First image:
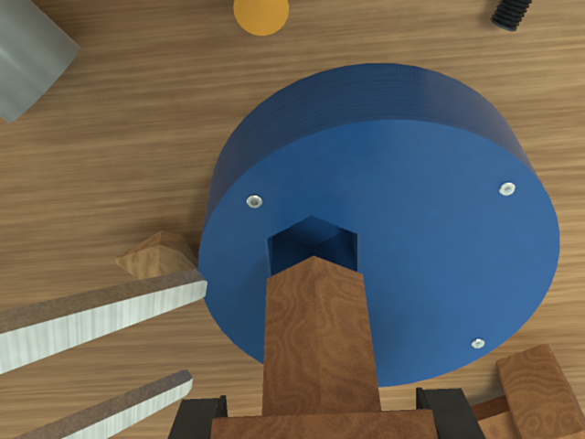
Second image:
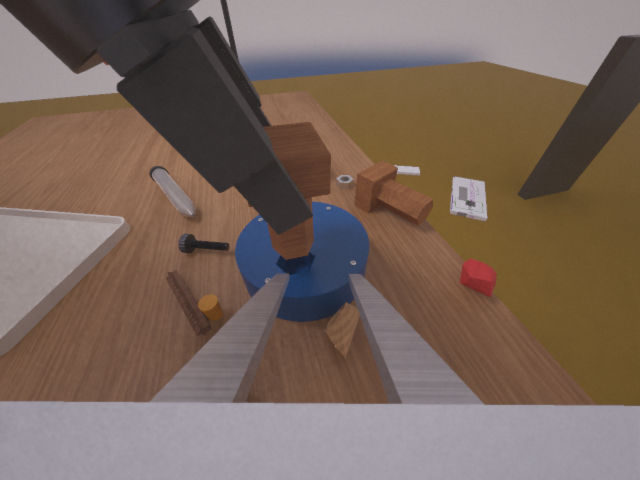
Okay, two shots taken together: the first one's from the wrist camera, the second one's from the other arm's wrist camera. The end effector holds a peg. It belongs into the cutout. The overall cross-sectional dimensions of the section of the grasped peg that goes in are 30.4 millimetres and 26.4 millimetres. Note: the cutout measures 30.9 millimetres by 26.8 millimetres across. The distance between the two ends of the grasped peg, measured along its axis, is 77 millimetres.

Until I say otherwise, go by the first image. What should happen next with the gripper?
It's lined up and straight, so slide it straight in.
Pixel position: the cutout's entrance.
[313, 257]
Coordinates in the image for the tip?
[315, 294]
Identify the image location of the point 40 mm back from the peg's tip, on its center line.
[321, 416]
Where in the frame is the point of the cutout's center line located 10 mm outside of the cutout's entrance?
[314, 280]
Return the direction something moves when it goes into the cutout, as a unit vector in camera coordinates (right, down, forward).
[-0.01, -0.62, 0.78]
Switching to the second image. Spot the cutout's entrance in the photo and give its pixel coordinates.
[295, 259]
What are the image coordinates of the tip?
[293, 245]
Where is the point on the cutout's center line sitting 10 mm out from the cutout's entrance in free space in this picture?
[294, 250]
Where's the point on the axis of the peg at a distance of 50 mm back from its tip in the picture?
[285, 185]
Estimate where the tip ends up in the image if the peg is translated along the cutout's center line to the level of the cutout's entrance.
[295, 259]
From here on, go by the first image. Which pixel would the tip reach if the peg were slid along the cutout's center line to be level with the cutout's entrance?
[313, 257]
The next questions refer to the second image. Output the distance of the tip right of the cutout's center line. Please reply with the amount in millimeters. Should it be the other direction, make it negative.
0.0
